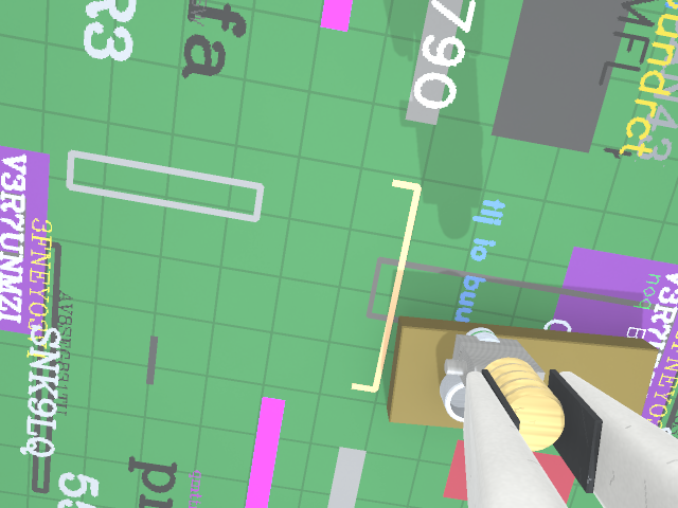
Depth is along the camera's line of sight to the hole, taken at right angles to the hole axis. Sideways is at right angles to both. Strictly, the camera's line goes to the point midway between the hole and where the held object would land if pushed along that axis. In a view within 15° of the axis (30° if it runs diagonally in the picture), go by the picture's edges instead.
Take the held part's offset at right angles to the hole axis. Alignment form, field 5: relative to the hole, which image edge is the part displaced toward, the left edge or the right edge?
Right edge
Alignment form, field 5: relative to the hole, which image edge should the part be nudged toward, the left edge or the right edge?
Left edge
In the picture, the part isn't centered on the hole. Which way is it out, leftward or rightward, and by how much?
Rightward, 11 mm
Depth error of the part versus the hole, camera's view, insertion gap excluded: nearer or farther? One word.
nearer
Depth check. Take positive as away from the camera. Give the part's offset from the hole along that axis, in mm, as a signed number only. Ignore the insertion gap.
-15
